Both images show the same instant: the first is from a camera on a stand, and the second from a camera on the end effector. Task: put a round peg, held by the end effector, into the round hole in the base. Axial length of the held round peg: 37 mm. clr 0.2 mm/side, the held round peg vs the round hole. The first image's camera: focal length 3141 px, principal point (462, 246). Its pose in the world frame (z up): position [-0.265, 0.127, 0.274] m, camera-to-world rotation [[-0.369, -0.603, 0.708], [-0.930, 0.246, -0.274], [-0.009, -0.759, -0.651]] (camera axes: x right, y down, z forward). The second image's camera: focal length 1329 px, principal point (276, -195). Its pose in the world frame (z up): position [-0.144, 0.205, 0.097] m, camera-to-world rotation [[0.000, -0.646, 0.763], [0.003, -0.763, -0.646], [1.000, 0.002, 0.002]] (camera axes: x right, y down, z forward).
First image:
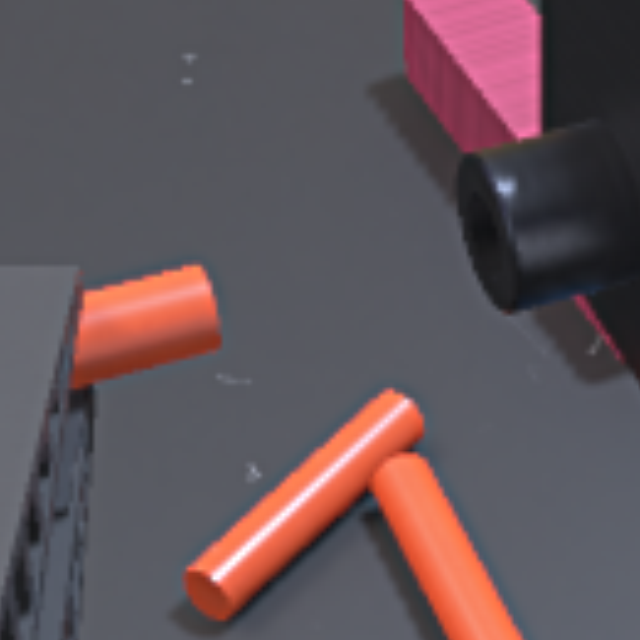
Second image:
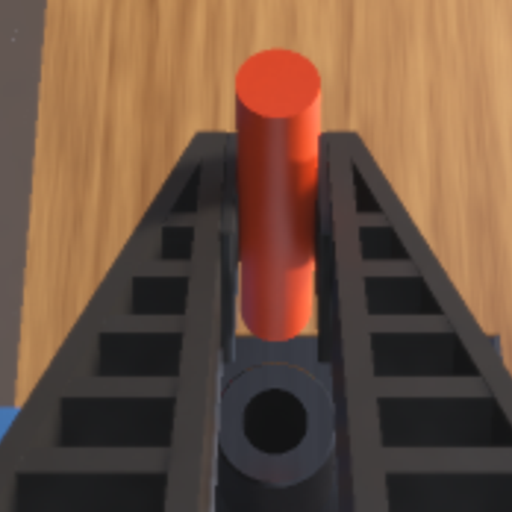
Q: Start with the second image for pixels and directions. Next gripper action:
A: It's lined up and straight, so slide it straight in.
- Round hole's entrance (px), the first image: (485, 234)
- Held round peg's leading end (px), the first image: (206, 308)
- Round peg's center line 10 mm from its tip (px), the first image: (92, 338)
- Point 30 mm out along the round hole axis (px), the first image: (153, 322)
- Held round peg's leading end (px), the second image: (275, 307)
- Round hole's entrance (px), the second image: (275, 421)
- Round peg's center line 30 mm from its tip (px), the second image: (277, 133)
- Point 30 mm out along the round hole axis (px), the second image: (275, 284)
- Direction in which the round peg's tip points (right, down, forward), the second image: [-0.01, 0.76, 0.65]
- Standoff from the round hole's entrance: 25 mm
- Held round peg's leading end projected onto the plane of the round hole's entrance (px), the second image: (275, 420)
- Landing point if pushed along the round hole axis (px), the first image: (485, 234)
